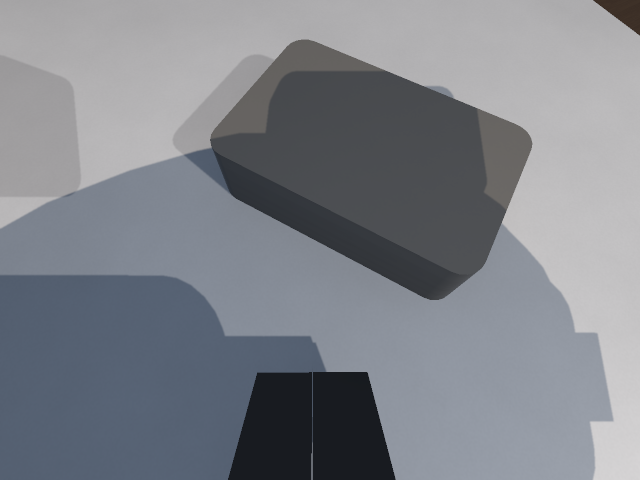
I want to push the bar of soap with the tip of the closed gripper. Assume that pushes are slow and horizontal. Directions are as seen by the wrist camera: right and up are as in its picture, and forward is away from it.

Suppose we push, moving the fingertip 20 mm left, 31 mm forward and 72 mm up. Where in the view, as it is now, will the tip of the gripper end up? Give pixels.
(255, 150)

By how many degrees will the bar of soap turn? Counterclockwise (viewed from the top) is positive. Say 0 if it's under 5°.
-26

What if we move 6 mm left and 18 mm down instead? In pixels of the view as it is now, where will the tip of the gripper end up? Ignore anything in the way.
(290, 463)
